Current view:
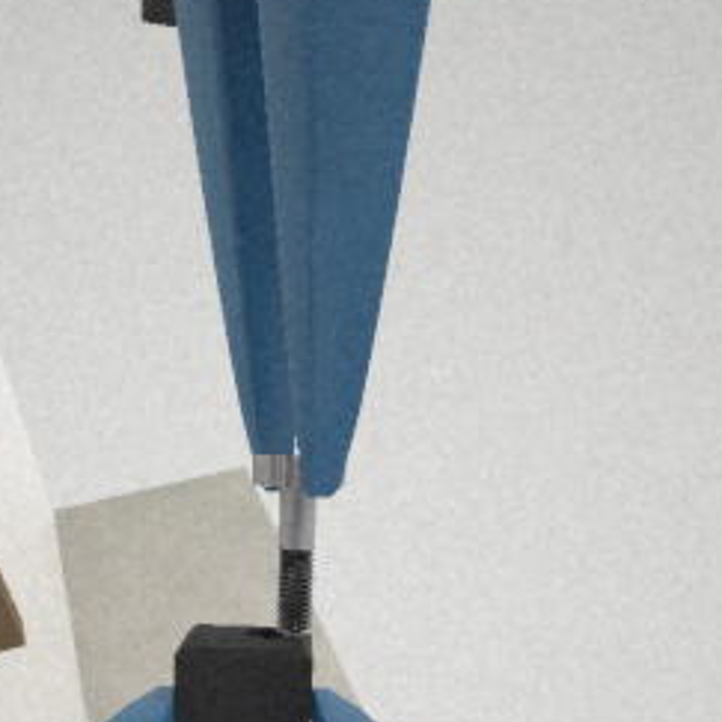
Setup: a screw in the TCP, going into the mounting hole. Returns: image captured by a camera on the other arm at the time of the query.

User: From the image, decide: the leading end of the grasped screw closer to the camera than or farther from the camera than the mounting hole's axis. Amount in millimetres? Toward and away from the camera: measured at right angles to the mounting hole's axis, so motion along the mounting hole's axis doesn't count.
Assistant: Hard to tell from this view: somewhere between 10 mm closer and 3 mm farther. I'd look again from closer, or from another side.
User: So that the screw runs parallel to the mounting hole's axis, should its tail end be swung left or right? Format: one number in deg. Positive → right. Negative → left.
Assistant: 0
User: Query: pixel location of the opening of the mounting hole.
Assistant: (265, 633)
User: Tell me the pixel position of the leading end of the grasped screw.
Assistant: (293, 631)
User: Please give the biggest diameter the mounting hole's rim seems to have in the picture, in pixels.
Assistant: 42 px
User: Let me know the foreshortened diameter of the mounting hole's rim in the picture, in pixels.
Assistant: 9 px
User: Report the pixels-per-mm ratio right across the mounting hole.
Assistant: 4.6
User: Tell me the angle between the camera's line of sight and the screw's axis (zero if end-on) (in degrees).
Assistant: 78°
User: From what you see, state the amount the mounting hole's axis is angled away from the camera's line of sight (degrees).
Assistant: 78°
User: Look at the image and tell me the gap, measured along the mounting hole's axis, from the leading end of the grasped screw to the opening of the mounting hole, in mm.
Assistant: 1 mm
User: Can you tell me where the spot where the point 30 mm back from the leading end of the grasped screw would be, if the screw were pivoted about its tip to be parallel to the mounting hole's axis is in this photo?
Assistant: (298, 489)
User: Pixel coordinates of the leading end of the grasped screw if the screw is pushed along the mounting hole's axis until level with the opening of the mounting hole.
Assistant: (293, 637)
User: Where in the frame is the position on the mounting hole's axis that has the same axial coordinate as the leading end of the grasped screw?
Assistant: (265, 627)
